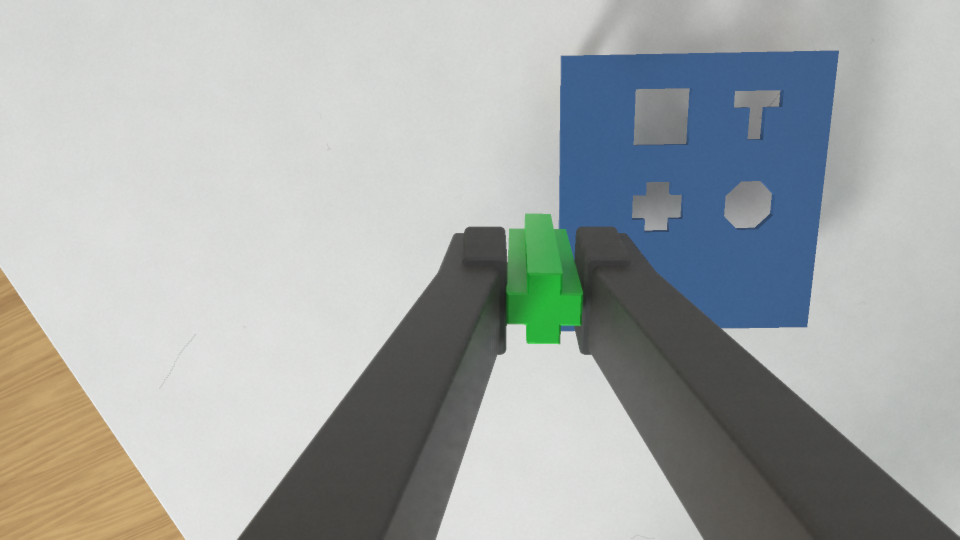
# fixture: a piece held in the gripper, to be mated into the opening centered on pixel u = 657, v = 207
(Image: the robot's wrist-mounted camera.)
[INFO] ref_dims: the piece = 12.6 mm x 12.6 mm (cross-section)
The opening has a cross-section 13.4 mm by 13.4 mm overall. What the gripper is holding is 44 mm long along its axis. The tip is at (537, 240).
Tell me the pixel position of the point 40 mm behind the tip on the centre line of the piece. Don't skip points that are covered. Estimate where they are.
(543, 301)
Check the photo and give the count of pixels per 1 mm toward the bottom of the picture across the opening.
3.8
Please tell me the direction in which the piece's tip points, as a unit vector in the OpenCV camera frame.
[0.04, -0.30, 0.95]
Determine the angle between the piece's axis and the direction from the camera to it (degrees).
15 degrees
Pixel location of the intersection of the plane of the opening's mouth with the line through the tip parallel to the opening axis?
(529, 214)
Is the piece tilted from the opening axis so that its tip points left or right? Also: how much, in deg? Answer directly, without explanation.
right, 2 degrees
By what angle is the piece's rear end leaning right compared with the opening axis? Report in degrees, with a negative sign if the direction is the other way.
-2
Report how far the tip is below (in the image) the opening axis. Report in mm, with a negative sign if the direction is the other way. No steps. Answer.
+2
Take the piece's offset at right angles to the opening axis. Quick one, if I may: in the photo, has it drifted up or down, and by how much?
Down, 2 mm
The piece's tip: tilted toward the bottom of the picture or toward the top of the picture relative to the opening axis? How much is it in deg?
up, 1 degree
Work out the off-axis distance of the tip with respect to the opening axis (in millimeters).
34 mm
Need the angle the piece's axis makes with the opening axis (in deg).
3 degrees
